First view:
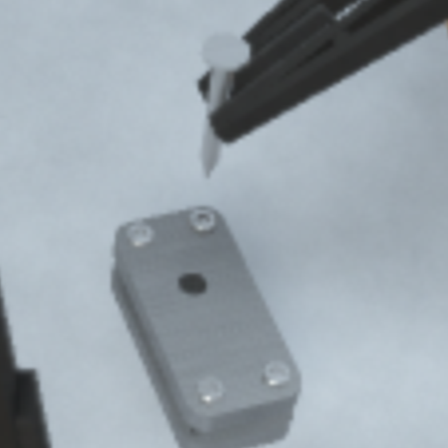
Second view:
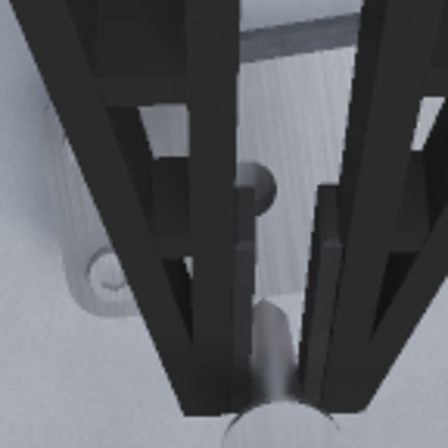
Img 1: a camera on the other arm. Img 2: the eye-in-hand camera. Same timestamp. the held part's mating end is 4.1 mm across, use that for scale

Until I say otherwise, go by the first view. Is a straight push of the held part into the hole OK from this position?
Yes. It's lined up and straight, so guide it straight in.

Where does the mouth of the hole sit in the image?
(192, 283)

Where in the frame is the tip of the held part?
(206, 177)

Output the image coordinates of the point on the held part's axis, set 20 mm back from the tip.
(218, 102)

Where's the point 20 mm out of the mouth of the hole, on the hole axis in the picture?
(202, 221)

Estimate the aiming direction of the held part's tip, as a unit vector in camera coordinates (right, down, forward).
[-0.05, 0.51, 0.86]

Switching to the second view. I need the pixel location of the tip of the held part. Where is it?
(263, 301)

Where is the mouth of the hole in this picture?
(246, 190)

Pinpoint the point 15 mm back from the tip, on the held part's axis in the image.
(271, 365)

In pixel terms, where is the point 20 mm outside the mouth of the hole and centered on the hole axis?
(253, 249)

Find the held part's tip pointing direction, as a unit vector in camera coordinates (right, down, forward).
[0.04, -0.39, 0.92]

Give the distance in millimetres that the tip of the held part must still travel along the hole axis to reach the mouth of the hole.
33 mm

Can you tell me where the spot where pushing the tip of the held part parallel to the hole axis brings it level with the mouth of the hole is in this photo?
(249, 194)

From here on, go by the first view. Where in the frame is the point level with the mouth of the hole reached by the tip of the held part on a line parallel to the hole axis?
(190, 285)
